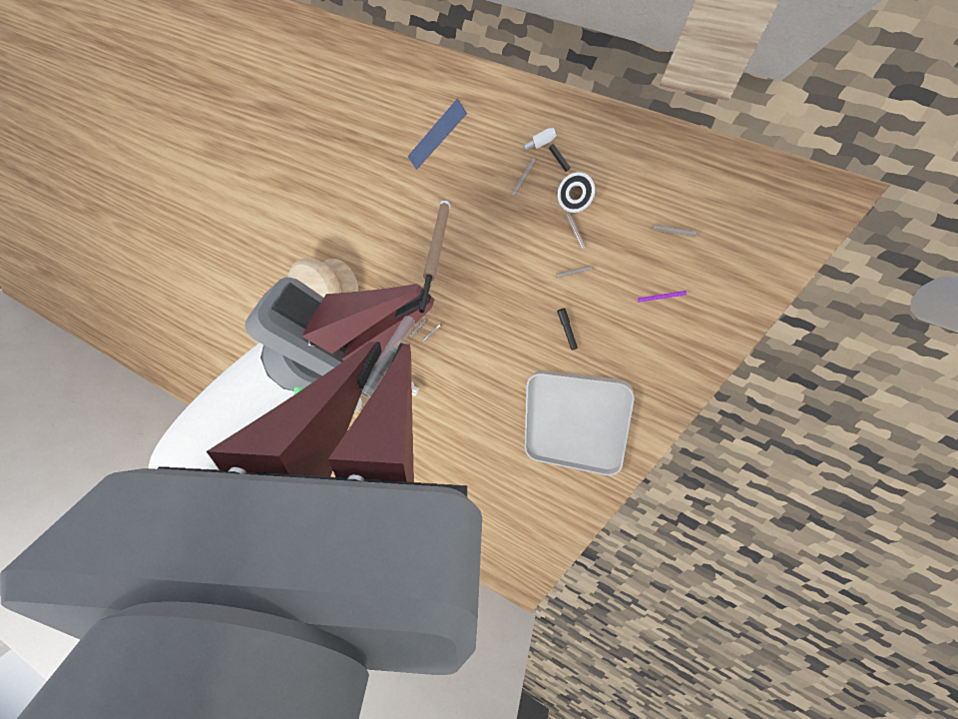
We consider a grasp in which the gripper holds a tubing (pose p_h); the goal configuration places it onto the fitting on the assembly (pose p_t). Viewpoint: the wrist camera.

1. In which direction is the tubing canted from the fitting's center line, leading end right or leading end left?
right
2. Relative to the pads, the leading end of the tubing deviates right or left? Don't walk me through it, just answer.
right
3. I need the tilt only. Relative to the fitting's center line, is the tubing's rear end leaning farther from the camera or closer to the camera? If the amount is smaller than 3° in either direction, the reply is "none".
farther
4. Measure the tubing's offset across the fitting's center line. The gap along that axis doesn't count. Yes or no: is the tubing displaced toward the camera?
No
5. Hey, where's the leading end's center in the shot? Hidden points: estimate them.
(410, 319)
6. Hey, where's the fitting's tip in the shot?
(421, 311)
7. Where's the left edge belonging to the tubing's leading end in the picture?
(404, 316)
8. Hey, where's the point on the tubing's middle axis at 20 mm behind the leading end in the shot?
(393, 347)
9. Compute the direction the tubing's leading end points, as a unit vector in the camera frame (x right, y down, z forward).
[0.34, -0.80, 0.50]
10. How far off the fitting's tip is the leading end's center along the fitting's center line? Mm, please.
3.1 mm
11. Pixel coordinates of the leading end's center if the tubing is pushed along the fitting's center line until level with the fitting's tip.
(411, 315)
